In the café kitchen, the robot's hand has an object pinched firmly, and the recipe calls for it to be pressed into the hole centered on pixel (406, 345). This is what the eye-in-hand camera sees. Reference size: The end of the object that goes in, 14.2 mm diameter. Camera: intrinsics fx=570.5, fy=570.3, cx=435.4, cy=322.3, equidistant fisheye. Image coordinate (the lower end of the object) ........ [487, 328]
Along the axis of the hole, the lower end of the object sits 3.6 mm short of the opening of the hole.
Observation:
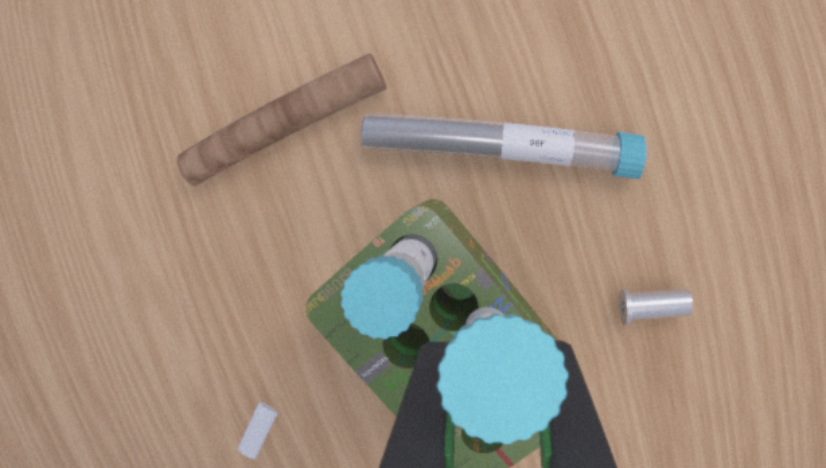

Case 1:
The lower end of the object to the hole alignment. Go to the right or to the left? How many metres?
0.0248 m left

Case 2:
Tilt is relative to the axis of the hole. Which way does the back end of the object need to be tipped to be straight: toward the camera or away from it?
The back end needs to be tipped away from the camera.

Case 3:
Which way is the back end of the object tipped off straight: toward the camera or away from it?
The back end is tipped toward the camera.

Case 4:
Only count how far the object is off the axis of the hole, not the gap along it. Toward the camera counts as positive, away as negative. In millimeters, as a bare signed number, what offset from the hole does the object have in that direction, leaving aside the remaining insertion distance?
13.0

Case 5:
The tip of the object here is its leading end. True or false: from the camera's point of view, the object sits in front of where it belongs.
True
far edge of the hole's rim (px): [401, 367]
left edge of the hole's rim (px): [383, 340]
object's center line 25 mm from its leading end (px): [488, 334]
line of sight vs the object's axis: 4°
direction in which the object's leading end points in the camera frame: [0.07, -0.05, 1.00]
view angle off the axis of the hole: 19°
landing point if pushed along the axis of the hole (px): [487, 325]
